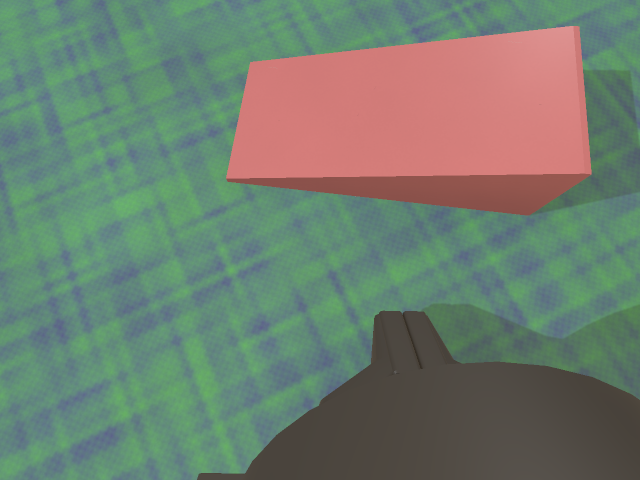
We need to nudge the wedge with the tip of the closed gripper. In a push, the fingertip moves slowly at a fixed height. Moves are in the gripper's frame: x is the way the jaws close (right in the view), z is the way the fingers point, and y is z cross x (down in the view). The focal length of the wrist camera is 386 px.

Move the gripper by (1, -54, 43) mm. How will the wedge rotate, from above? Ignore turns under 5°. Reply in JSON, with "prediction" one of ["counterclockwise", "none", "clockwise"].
{"prediction": "clockwise"}

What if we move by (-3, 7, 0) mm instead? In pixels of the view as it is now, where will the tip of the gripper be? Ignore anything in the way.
(387, 361)
